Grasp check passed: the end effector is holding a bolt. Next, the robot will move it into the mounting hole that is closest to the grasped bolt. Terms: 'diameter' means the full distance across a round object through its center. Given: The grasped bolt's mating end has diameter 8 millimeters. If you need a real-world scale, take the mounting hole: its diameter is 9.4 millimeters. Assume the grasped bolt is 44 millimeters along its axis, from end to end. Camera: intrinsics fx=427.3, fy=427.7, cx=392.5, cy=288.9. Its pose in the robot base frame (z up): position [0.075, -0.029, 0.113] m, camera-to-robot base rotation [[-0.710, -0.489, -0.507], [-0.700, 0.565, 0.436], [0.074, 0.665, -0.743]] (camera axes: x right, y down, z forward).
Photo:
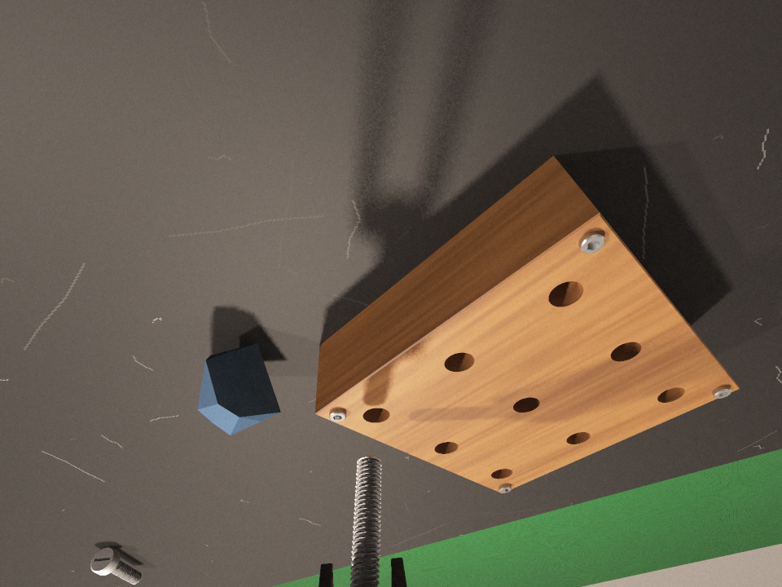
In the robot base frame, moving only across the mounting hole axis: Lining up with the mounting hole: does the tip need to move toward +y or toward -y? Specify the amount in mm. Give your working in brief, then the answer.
Move to the right ≈ 3.0 mm, along [-0.72, -0.70, 0.00]
Move away from the viewer ≈ -1.0 mm, along [-0.70, 0.72, 0.00]
y: 3.0 × -0.7 + -1.0 × 0.72 = -2.8 mm
Final answer: -y, 2.8 mm
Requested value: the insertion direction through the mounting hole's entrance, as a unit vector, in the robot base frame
[0.00, 0.00, -1.00]
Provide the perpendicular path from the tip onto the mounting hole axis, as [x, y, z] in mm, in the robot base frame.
[-1.4, -2.8, 0.0]
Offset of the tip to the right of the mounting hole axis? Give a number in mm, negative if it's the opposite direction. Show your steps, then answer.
Tip at (369, 461), mounting hole at (376, 415)
Gap along the axis ≈ 15.8 mm
Pushed straight in, it lands at (368, 417)
Its miss has a component of 8.5 px to the left
Scale that way ≈ 2.88 px/mm
Offset = 8.5 / 2.88 = 3.0 mm
Final answer: -3.0
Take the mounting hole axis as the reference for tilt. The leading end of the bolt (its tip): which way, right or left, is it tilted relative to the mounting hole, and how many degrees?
Right, 4°
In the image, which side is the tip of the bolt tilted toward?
Right
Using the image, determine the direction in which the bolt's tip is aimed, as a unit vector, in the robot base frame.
[-0.05, -0.05, -1.00]
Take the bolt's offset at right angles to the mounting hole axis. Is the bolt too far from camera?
Yes
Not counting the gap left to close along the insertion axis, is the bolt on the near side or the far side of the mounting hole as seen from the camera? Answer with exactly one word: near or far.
far
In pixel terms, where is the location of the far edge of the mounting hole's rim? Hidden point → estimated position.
(376, 422)
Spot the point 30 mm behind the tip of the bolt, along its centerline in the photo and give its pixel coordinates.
(365, 569)
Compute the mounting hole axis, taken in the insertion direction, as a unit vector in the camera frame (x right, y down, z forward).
[-0.07, -0.66, 0.74]
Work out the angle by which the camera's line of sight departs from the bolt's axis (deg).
64°
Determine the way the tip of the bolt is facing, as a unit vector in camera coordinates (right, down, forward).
[0.00, -0.66, 0.75]
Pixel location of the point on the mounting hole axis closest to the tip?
(378, 459)
